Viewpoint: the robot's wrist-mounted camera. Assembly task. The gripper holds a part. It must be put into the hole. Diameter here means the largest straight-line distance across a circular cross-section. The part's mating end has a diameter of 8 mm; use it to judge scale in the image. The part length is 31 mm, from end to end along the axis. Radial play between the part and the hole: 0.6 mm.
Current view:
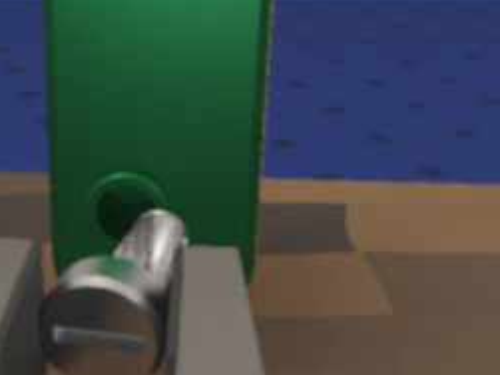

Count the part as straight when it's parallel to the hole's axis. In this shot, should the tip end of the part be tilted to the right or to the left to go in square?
It should be tilted to the left.
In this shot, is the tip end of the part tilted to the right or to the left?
It's tilted to the right.
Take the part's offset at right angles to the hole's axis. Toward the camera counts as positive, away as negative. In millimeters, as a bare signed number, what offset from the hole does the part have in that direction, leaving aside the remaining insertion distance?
1.8
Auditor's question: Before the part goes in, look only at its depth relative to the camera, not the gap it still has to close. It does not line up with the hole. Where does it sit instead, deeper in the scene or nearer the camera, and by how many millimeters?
Nearer the camera, 1.8 mm
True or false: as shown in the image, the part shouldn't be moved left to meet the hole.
False
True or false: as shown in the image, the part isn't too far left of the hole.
True
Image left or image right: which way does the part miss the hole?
Image right
